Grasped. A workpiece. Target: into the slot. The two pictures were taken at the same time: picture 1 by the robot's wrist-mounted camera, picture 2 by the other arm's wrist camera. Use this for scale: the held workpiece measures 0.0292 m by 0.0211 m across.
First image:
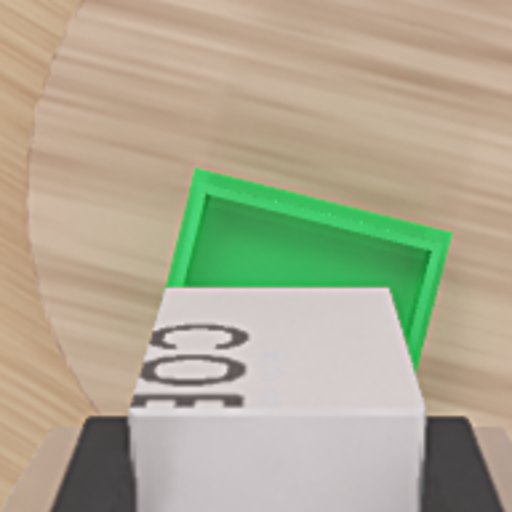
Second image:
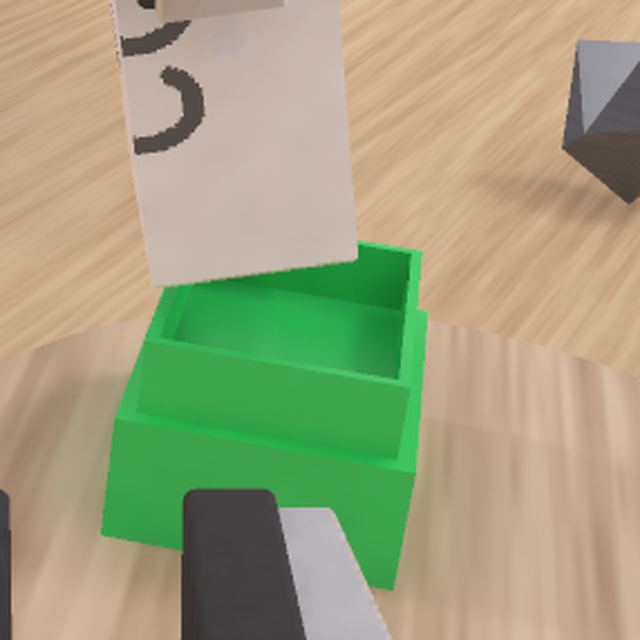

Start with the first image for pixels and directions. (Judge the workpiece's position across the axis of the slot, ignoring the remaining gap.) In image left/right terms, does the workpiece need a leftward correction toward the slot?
No

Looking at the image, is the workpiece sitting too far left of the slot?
Yes

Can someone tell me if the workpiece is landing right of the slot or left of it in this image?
It's landing left of it.

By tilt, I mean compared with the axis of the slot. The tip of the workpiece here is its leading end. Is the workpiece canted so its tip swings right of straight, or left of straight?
Left

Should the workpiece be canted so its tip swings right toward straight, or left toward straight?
Right

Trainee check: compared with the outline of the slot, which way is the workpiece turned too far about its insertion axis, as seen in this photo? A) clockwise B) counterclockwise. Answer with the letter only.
B

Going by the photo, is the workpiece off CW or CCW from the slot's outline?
It's off 14° CCW.

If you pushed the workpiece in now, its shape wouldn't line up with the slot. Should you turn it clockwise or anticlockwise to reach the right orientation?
Turn it clockwise.

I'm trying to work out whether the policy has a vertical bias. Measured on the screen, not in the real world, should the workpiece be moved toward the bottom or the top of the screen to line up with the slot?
Top

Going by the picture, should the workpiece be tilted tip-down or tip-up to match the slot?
tip-down
